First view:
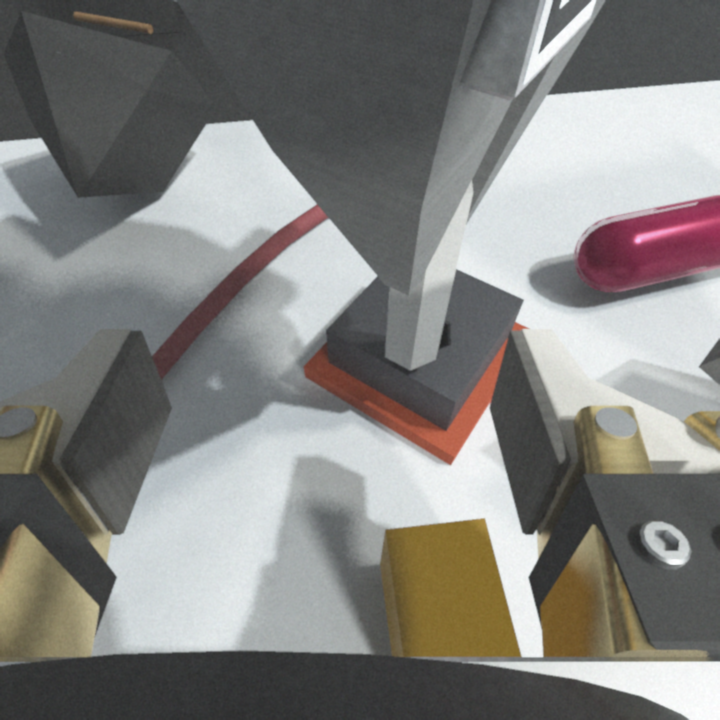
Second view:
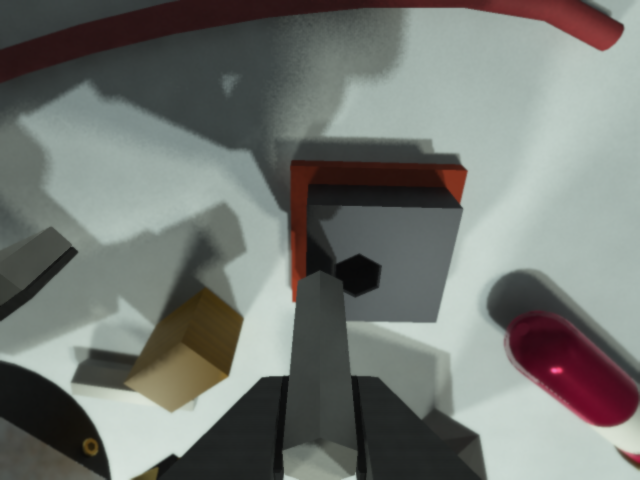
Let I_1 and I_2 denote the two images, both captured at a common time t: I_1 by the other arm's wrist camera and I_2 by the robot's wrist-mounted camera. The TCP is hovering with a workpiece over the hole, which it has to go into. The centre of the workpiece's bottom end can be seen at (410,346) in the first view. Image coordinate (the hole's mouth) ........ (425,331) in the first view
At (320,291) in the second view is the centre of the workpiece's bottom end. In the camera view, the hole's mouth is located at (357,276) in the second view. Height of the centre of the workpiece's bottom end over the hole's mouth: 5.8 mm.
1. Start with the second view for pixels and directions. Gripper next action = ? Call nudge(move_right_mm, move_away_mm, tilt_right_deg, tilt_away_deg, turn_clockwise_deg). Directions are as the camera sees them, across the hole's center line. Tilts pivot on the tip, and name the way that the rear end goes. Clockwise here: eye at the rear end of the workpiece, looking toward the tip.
nudge(10.7, -0.1, 0, 0, 1)
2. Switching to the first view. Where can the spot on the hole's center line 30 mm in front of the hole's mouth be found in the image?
(440,243)
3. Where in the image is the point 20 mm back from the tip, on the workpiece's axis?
(418,289)
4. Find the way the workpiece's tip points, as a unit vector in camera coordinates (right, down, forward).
[0.00, 0.58, 0.81]
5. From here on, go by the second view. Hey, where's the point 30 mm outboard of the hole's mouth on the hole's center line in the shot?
(369,356)
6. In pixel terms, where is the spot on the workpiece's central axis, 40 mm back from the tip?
(320,427)
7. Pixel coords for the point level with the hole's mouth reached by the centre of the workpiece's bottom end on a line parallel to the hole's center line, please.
(320,279)
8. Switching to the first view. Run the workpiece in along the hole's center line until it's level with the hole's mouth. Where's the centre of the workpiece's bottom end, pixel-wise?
(408,360)
